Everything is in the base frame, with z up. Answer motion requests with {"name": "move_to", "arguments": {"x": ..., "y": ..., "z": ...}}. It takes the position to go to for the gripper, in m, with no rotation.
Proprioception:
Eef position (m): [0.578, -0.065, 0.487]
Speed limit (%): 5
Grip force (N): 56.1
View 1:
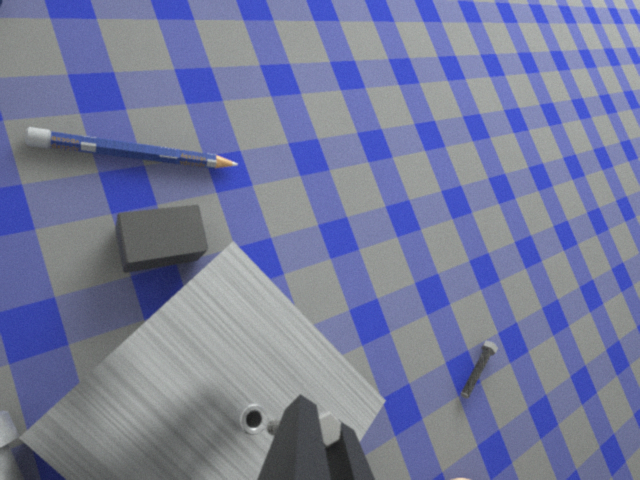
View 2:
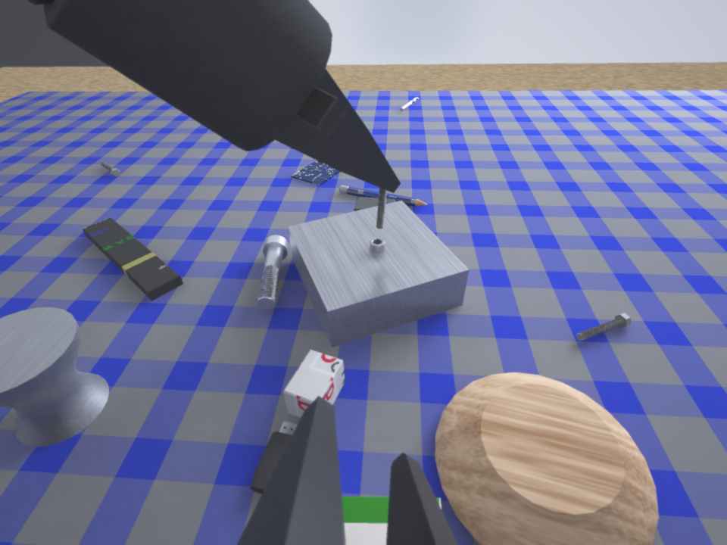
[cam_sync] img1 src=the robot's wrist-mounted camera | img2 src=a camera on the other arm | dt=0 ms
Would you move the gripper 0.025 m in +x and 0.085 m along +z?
{"name": "move_to", "arguments": {"x": 0.603, "y": -0.065, "z": 0.572}}
